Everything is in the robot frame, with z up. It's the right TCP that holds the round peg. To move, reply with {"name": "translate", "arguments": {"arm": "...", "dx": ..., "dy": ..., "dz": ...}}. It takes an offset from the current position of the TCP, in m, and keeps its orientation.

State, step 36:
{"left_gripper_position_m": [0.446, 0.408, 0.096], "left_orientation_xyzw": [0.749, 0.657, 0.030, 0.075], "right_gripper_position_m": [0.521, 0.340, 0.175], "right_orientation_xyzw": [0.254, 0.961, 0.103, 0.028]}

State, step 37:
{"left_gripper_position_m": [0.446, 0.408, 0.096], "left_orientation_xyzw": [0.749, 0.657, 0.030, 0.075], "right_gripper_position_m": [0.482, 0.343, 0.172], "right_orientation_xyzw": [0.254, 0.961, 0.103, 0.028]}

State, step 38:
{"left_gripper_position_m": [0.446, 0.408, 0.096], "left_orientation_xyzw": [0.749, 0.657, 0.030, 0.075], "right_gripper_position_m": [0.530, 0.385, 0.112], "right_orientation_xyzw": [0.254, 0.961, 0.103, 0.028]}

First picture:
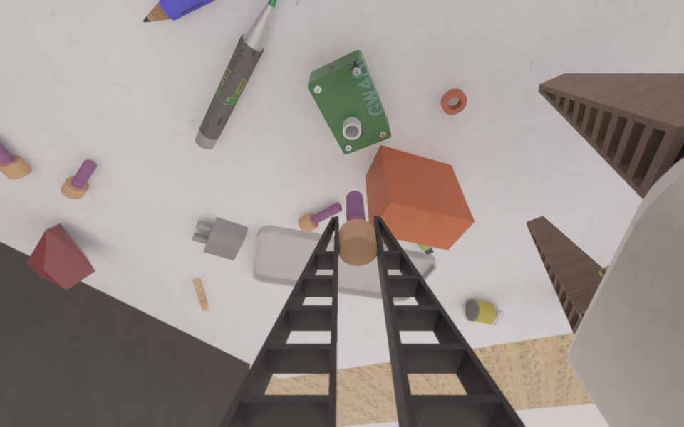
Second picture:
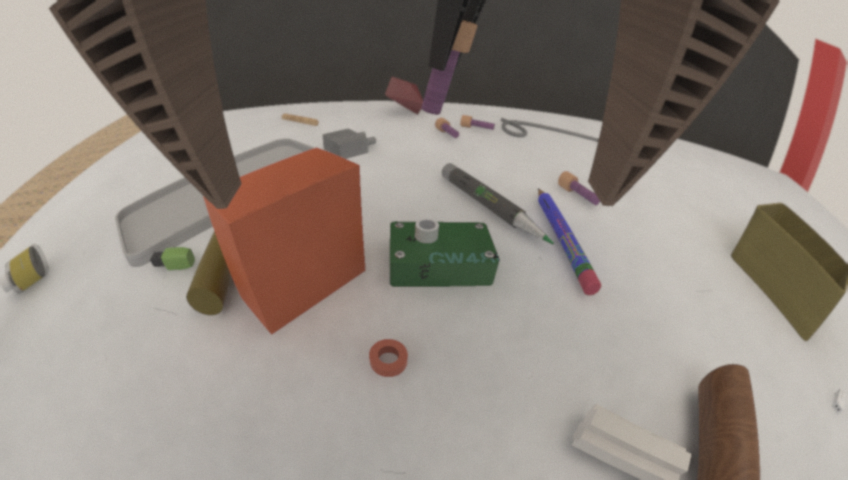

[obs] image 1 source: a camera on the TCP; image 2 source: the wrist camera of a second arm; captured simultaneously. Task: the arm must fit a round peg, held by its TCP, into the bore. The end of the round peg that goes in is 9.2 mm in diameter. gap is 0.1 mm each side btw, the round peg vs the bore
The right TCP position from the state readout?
[0.530, 0.385, 0.112]
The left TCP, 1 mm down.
{"name": "translate", "arguments": {"arm": "left", "dx": 0.000, "dy": 0.000, "dz": -0.001}}
